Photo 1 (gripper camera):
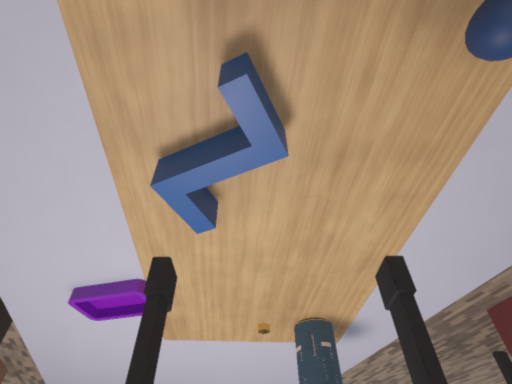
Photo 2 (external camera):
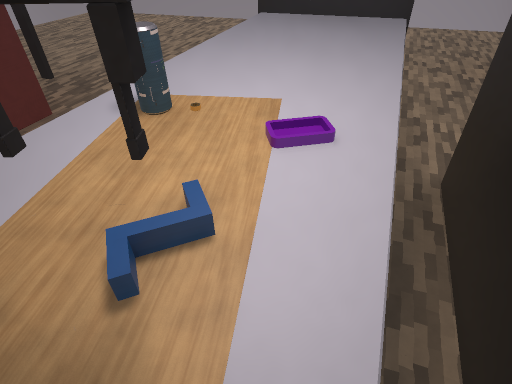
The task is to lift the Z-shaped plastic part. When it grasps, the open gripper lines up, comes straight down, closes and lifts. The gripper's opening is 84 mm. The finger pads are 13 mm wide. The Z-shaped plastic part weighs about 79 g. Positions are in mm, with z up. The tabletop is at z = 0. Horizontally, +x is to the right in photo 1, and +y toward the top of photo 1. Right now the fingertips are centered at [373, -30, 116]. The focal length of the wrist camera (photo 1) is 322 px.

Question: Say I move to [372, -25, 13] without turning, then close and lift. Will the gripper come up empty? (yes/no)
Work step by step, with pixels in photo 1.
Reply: Open fingertips: [200, 120] and [334, 120]
Their height above the table: 13 mm
Way in: clear.
The fingers overlap it by 15 mm from their tips.
Width at the pads: 24 mm
Once gripped, the pads press on it head-on.
Weight: about 79 g
Center of mass: [218, 158], 42 mm horizontally from the middle of where it's gripped
The pads can hold that.
Answer: no
